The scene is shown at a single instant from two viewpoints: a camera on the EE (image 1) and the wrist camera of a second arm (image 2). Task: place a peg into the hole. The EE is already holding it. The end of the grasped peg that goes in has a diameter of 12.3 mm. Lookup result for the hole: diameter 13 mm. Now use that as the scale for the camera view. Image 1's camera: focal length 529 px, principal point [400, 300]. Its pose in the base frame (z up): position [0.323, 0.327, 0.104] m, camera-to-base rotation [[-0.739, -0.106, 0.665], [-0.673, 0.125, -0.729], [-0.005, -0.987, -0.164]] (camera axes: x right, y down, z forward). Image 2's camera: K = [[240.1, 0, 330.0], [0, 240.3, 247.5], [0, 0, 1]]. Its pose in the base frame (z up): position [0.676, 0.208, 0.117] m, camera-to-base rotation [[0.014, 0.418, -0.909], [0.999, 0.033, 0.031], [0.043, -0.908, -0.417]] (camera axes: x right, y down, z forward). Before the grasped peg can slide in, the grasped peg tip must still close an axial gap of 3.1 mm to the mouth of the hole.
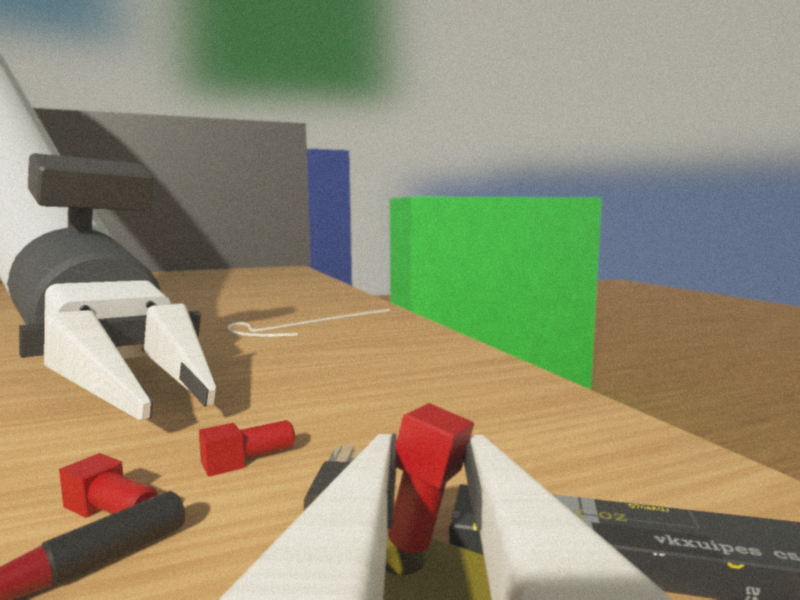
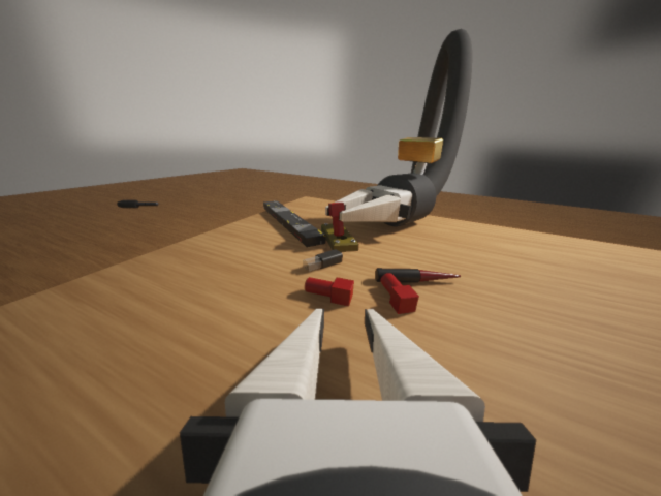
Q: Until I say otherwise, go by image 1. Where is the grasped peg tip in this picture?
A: [407, 541]
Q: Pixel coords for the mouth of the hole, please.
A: [401, 559]
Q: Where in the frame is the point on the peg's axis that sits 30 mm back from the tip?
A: [433, 444]
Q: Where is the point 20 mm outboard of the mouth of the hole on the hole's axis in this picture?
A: [401, 492]
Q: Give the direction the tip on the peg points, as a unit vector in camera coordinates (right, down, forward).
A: [-0.23, 0.96, 0.18]
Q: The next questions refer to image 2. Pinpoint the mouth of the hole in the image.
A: [341, 237]
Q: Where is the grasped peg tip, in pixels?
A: [339, 235]
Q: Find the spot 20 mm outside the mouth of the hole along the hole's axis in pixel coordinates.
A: [342, 221]
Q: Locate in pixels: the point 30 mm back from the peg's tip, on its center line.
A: [336, 209]
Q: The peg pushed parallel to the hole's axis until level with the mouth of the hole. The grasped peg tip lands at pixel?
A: [338, 237]
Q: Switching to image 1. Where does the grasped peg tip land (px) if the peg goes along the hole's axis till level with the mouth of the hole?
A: [407, 552]
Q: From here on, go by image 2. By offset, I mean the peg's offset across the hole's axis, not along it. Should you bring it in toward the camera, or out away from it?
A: Out away from it
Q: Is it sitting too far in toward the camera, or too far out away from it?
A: Too far in toward the camera
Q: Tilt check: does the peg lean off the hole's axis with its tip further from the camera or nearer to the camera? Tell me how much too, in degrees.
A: nearer, 10 degrees
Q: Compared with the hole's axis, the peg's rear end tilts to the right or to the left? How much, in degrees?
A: left, 9 degrees
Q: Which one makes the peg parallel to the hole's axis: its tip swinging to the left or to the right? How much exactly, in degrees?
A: left, 9 degrees
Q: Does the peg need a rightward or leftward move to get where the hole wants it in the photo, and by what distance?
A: Rightward, 3.4 mm
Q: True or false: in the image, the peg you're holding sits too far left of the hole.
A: True
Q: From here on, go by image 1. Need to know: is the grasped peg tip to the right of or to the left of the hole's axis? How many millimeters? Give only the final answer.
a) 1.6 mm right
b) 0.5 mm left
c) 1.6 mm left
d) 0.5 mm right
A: a
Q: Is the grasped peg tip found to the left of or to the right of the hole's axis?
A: right
